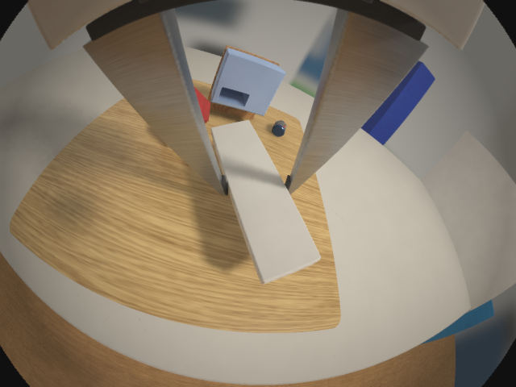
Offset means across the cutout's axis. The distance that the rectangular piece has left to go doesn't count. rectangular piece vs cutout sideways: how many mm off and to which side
8.0 mm, left

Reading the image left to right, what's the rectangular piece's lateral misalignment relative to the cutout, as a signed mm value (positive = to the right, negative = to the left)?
-8.0 mm

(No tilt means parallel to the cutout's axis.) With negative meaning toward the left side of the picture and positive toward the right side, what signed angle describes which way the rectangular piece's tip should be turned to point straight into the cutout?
+10.9°

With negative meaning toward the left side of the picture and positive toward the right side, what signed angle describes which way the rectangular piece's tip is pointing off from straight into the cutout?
-10.9°

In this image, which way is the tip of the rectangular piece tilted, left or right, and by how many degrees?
Left, 10.9 degrees

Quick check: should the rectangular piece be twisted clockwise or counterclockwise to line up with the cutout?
clockwise

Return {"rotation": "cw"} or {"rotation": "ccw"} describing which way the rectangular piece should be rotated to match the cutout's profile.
{"rotation": "cw"}

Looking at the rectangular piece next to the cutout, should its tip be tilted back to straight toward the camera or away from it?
Its tip should be tilted back away from the camera.

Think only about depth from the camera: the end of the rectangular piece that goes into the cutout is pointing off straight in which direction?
Toward the camera

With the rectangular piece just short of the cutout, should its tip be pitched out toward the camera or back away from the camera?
Back away from the camera
